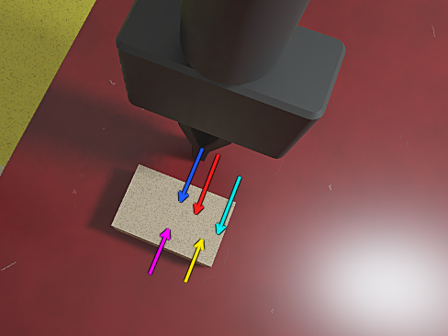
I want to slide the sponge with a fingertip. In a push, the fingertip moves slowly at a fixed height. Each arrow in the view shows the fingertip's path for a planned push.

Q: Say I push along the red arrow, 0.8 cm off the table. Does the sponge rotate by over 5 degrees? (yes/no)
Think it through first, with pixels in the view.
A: The push goes from (218, 155) to (196, 212).
In the view, it goes mostly down.
The center of mass is at (173, 216).
The push's line passes right of the center of mass.
Pushing down, right of the center of mass, turns it clockwise.
Answer: yes
